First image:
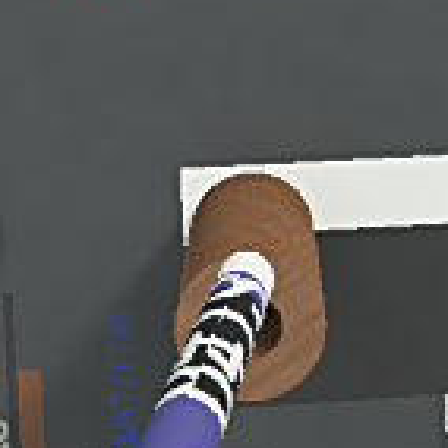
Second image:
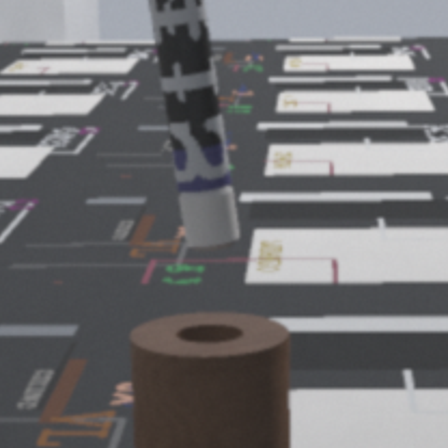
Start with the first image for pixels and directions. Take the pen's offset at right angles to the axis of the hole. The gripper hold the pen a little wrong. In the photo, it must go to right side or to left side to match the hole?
Right side
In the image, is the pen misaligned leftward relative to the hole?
Yes
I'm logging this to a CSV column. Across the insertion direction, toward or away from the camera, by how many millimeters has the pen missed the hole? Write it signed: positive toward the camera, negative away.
11.6
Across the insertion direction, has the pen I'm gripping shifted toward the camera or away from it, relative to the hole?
It has shifted toward the camera.
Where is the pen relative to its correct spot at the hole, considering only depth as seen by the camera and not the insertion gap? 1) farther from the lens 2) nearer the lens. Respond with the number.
2
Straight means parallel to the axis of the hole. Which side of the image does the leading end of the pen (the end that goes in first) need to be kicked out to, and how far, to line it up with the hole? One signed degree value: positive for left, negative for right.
7.3°
